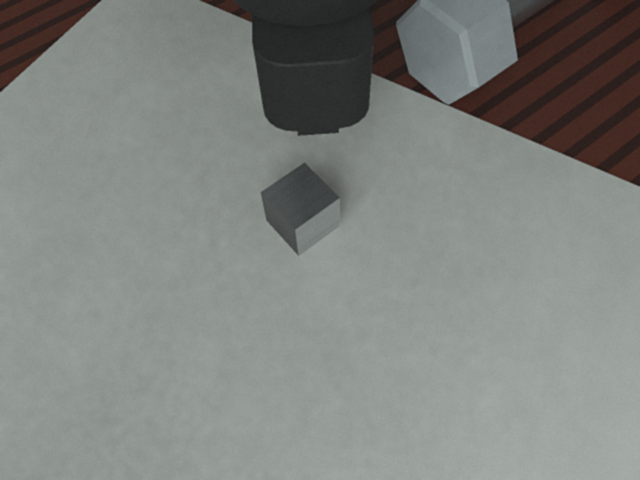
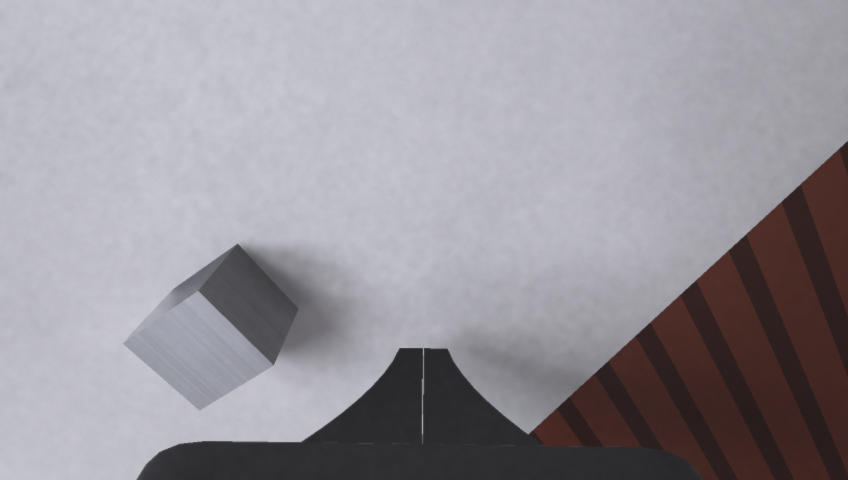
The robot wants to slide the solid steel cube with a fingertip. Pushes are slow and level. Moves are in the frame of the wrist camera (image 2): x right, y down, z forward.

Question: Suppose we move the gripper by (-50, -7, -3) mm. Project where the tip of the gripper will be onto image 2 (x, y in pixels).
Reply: (250, 335)

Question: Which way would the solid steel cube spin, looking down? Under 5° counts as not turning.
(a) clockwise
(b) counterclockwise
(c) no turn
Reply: c

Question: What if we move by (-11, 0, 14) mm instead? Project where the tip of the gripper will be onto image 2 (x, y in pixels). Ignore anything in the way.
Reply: (388, 345)
